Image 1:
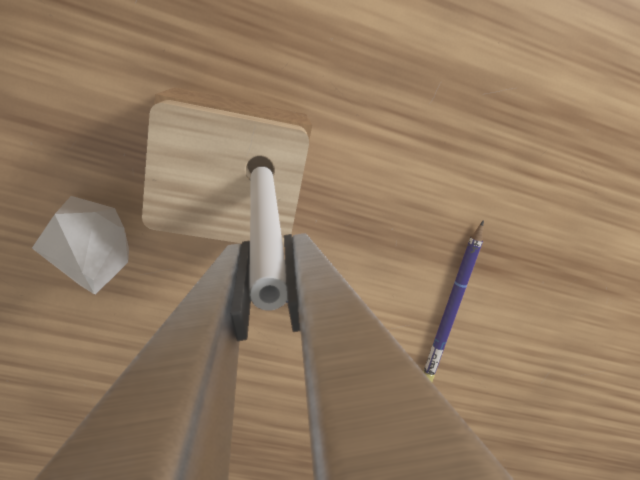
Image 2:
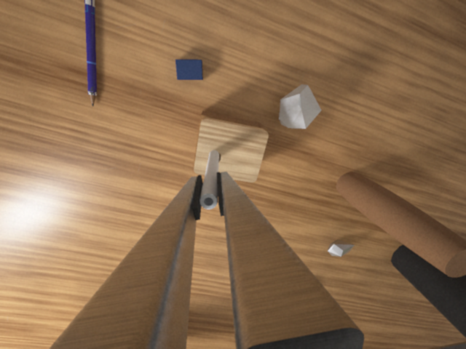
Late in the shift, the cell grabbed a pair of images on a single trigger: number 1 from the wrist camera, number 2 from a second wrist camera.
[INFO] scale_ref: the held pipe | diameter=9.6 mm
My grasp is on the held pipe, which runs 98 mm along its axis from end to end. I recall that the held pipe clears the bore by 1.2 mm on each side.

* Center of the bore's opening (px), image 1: (259,170)
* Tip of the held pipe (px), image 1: (261,177)
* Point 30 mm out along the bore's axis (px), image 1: (257,189)
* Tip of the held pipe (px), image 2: (214,154)
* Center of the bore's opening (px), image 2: (215,157)
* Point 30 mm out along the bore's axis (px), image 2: (215,168)
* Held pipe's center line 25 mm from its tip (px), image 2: (213,162)
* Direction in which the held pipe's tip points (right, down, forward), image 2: [-0.05, -0.34, 0.94]
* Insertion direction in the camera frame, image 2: [-0.09, -0.38, 0.92]
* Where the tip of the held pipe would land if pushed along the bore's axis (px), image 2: (214,154)
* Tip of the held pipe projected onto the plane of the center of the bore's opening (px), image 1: (261,177)

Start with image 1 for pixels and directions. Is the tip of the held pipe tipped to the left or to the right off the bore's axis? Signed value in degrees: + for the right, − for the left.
-2

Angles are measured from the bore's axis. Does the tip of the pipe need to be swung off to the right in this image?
Yes.

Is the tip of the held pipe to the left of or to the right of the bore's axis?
Right

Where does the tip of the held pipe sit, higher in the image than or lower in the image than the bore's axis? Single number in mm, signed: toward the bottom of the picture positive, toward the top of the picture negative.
3

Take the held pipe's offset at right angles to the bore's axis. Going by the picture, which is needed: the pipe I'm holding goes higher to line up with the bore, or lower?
higher

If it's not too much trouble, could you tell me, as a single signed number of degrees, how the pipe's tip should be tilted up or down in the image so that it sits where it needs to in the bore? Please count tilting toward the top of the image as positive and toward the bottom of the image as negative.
-2°

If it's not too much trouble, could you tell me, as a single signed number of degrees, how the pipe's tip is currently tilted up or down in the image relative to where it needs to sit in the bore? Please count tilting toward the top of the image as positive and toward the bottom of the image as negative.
+2°
